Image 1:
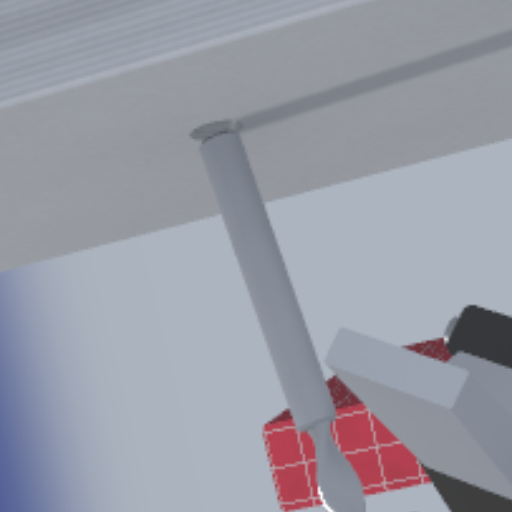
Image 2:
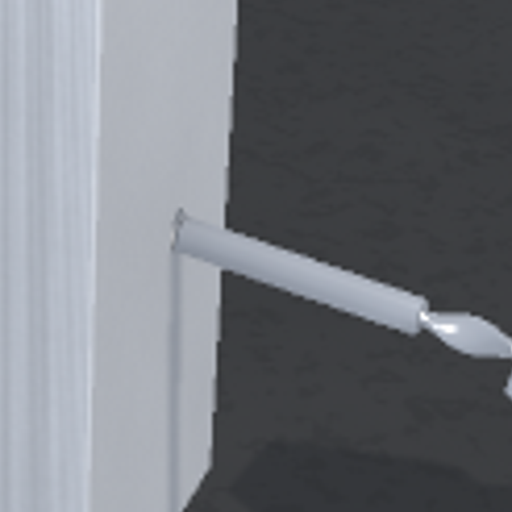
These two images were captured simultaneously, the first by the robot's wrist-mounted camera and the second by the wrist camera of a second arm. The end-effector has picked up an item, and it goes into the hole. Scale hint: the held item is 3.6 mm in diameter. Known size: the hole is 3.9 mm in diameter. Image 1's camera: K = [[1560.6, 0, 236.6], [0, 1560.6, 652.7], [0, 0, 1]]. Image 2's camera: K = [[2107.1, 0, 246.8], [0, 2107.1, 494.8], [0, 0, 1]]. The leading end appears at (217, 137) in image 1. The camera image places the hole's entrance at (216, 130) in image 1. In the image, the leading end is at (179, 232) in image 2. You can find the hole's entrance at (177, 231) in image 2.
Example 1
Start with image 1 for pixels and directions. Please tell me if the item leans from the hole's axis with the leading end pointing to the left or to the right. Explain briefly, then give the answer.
Leading end at (217, 137)
30 mm back along its center line: (339, 486)
If it were straight, that would be at (283, 500)
The difference has a component of 57.8 px to the right
At about 12.26 px/mm, that's 57.8 / 12.26 = 4.7 mm
Its back end leans asin(4.7 / 30) = 9° that way, so its leading end points to the left
Answer: Left

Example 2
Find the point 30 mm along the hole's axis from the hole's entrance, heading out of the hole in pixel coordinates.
(282, 495)

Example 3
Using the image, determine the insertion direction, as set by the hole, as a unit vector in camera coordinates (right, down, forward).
[-0.18, -0.98, -0.01]

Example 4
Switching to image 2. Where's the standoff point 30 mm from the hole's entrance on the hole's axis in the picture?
(484, 284)

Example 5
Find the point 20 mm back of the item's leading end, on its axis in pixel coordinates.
(374, 301)

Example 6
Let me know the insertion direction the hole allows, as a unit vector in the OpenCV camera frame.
[-0.96, -0.19, 0.20]

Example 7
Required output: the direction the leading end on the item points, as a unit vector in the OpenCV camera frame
[-0.92, -0.34, 0.17]

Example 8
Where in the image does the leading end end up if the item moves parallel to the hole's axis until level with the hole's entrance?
(175, 232)

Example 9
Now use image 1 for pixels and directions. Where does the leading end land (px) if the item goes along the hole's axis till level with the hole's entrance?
(216, 133)

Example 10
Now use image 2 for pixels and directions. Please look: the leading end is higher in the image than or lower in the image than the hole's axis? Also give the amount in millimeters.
0.1 mm lower

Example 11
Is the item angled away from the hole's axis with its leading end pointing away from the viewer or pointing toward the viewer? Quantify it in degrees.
1° toward

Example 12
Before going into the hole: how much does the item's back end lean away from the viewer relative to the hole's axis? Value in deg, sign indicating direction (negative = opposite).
1
